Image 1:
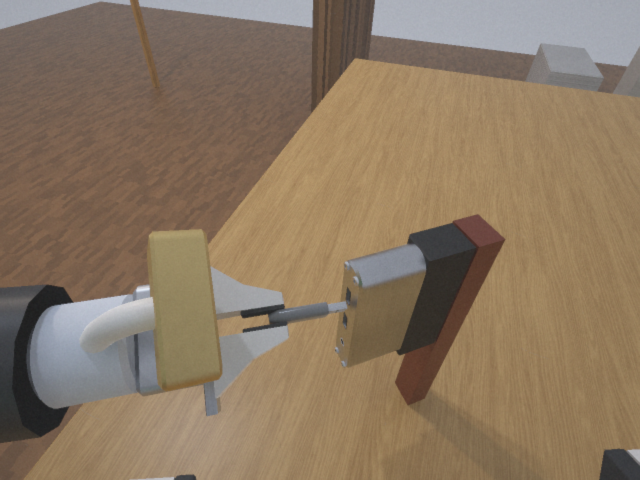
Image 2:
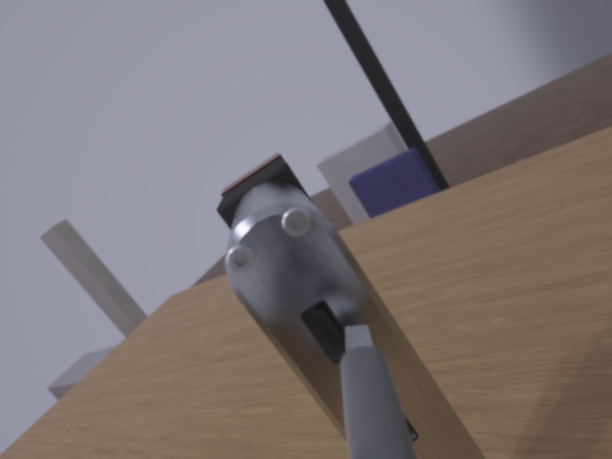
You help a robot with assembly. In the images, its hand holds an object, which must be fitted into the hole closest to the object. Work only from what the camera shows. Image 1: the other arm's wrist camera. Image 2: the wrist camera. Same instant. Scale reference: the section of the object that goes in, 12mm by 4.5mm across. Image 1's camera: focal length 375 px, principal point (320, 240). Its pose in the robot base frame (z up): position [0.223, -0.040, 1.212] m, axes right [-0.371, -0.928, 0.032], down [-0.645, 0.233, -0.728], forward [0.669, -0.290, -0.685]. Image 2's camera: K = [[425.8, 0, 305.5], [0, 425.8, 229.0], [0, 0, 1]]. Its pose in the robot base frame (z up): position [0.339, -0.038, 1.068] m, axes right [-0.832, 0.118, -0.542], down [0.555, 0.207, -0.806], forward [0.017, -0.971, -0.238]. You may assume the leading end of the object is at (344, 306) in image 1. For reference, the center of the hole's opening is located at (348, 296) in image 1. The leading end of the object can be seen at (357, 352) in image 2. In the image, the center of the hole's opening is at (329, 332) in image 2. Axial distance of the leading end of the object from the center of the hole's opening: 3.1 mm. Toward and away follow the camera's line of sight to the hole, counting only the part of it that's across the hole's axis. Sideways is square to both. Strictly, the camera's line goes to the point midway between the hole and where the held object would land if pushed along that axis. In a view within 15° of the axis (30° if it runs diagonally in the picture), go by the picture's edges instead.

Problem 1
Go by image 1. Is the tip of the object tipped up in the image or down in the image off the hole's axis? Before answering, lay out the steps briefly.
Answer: Tip at (344, 306)
30 mm back along its center line: (297, 314)
If it were straight, that would be at (299, 320)
The difference has a component of 6.4 px up in the image
At about 1.7 px/mm, that's 6.4 / 1.7 = 3.8 mm
Its rear end leans asin(3.8 / 30) = 7° that way, so its tip points down in the image
Answer: down

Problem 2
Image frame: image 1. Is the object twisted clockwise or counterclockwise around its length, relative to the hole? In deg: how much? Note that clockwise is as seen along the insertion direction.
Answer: clockwise, 28°

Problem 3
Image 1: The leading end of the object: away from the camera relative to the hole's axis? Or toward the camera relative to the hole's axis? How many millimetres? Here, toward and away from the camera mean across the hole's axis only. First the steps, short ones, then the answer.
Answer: Image 1: tip at (344, 306), hole at (348, 296)
Image 2: tip at (357, 352), hole at (329, 332)
Let g be the gap along the axis, d the offset away from image 1's camera, and s the offset downward in image 1
s ≈ 5.1 mm
In image 1 it looks 3.8 mm out along the axis: 0.95 g + 0.32 d = 3.8
In image 2 it looks 5.5 mm out along the axis: 0.46 g + 0.83 d + 0.32 s = 5.5
Solving: g = 3.0 mm, d = 3.0 mm
Answer: away, 3.0 mm

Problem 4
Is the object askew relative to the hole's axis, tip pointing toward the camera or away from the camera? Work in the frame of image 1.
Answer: toward
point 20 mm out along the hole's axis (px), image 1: (318, 305)
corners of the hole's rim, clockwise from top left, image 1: (347, 287), (350, 293), (349, 305), (345, 299)
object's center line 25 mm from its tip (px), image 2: (377, 455)
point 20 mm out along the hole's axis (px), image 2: (351, 390)
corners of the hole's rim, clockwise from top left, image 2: (302, 315), (322, 302), (355, 348), (335, 361)
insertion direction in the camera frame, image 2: [-0.12, -0.21, 0.97]
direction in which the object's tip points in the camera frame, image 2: [0.01, -0.29, 0.96]
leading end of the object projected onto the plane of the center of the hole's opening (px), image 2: (354, 344)
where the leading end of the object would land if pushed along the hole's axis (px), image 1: (349, 304)
